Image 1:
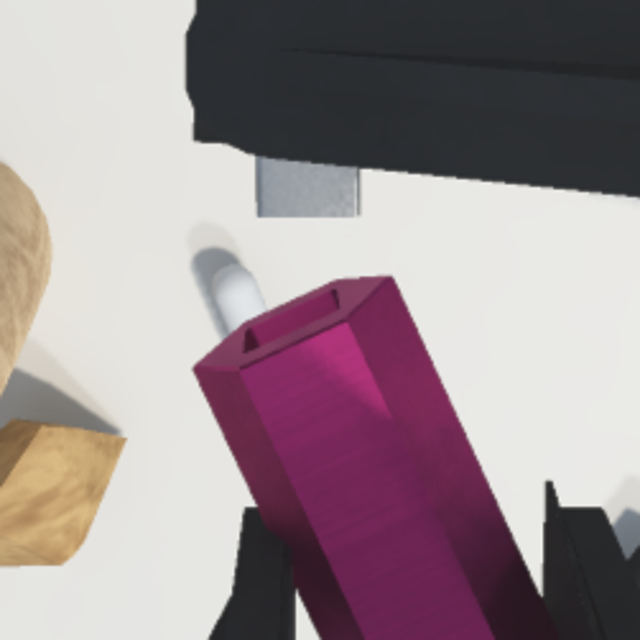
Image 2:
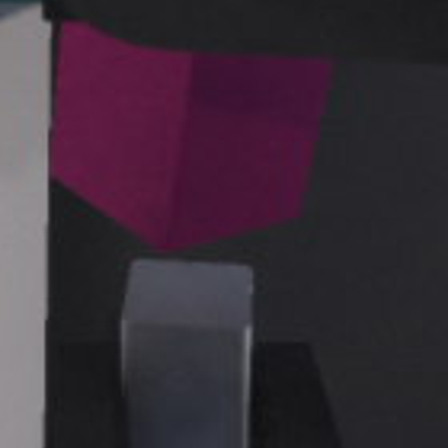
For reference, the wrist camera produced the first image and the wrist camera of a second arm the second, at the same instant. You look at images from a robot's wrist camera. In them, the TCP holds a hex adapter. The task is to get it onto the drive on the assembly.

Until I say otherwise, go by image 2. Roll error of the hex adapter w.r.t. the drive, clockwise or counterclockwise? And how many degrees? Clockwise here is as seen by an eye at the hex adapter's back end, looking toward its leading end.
2° clockwise
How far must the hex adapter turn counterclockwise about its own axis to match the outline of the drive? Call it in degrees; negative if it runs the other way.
2
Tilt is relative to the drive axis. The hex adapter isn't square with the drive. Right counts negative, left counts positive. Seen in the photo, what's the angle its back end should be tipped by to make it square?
5°
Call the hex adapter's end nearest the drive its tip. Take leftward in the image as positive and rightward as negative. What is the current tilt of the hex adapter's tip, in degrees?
5°
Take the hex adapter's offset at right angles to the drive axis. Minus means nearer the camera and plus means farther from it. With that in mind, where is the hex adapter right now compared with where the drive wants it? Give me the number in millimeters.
+1.7 mm
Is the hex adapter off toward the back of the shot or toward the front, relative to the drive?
Toward the back
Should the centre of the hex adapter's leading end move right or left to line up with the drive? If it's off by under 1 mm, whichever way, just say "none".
none
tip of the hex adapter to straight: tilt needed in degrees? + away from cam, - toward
-25°
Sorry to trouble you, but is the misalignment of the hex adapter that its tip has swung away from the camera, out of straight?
Yes
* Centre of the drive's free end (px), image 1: (308, 203)
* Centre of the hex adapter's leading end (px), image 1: (291, 320)
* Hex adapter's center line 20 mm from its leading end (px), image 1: (378, 507)
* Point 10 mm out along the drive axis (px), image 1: (309, 306)
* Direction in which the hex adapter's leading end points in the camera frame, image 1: [-0.42, -0.91, -0.06]
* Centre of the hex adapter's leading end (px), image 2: (180, 142)
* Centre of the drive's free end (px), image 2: (188, 293)
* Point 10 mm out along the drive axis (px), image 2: (190, 173)
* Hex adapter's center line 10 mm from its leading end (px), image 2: (194, 52)
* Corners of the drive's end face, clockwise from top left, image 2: (132, 258), (252, 265), (250, 329), (121, 322)
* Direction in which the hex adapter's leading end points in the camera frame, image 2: [-0.05, 0.75, 0.66]
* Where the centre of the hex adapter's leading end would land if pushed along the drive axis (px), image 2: (178, 281)
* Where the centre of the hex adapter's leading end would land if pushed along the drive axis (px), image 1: (290, 200)
